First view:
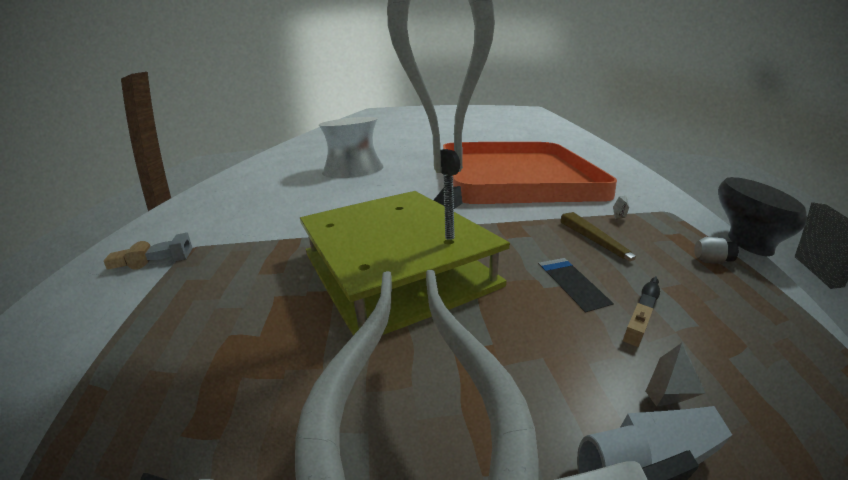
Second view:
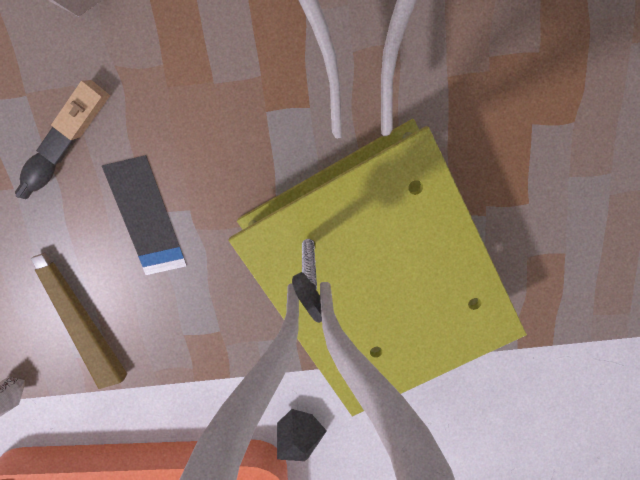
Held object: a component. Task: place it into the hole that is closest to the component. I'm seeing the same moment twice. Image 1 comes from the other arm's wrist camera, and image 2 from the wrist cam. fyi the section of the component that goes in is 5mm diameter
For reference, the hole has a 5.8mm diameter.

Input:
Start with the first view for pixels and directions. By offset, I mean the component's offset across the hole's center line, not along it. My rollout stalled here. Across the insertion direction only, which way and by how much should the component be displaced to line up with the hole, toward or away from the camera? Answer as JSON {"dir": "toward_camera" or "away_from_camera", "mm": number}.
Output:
{"dir": "away_from_camera", "mm": 1.8}

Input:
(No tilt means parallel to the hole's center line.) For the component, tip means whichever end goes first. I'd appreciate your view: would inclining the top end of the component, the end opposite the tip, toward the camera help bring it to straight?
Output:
Yes

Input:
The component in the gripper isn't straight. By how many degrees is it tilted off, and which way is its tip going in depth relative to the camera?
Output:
3°, tip toward the camera
